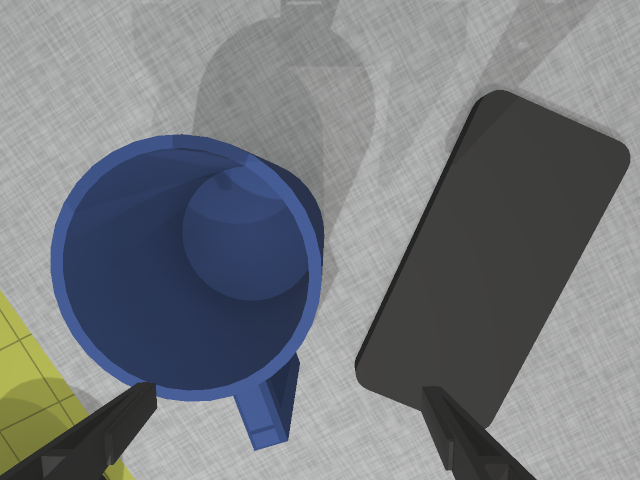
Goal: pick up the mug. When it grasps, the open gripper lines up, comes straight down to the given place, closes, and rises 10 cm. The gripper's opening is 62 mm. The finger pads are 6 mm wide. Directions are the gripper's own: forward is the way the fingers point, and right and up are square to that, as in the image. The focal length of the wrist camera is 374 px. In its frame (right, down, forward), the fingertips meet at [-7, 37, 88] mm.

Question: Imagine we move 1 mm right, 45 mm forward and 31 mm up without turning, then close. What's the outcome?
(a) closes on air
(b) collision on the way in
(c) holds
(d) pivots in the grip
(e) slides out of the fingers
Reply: c

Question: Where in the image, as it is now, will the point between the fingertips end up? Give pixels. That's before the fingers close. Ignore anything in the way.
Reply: [304, 238]

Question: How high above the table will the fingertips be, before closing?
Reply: 64 mm
